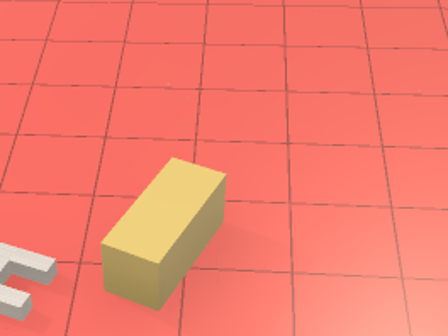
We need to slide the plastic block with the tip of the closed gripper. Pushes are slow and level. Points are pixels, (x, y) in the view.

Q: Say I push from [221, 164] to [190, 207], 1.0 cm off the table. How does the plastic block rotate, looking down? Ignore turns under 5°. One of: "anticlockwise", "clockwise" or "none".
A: none
